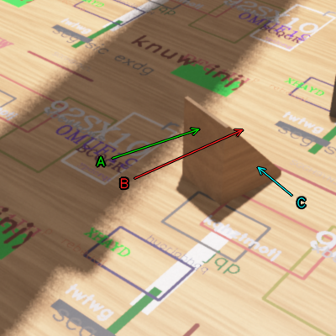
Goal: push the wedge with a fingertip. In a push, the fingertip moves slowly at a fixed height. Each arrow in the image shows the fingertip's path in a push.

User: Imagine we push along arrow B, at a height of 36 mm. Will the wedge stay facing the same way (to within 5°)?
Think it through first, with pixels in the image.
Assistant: The push goes from (134, 178) to (242, 130).
In the image, it goes mostly right.
The center of mass is at (224, 153). Projected to the push's height, it's at (226, 121).
The push's line passes below the center of mass.
Pushing right, below the center of mass, turns it counterclockwise.
Answer: No
